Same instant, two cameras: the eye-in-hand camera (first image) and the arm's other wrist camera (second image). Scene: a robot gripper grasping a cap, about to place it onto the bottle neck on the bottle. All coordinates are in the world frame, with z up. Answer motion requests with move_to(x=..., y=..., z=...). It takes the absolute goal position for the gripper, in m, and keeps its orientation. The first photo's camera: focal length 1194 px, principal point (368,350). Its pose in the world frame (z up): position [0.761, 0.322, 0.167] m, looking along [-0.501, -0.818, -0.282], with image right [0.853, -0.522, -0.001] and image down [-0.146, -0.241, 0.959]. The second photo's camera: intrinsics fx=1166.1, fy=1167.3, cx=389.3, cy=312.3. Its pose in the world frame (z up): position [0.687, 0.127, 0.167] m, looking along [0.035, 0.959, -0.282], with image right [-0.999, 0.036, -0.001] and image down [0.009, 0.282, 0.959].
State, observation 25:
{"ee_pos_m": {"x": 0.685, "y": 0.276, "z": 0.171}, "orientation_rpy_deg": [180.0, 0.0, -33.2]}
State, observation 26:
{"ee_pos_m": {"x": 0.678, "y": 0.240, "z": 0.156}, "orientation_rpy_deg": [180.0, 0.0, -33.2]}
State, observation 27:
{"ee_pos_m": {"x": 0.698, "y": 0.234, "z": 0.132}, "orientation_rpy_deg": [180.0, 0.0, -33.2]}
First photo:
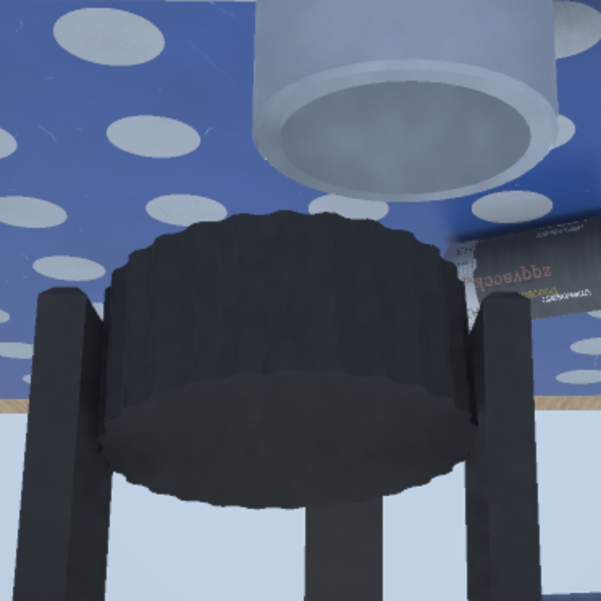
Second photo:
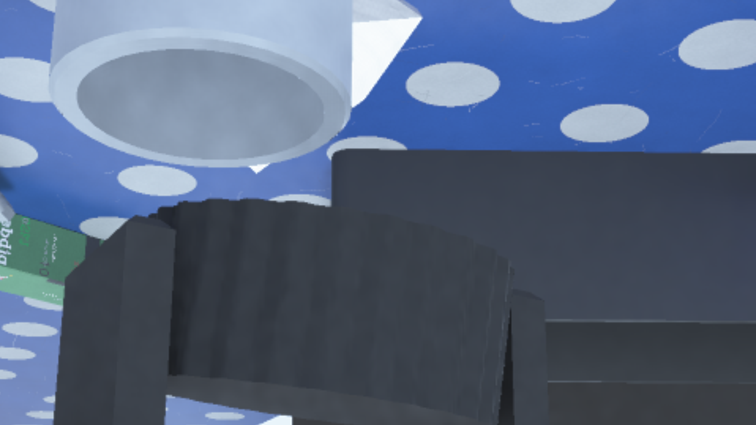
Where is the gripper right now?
{"x": 0.698, "y": 0.234, "z": 0.132}

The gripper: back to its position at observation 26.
move_to(x=0.678, y=0.240, z=0.156)

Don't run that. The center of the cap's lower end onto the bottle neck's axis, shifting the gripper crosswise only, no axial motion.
move_to(x=0.711, y=0.233, z=0.132)
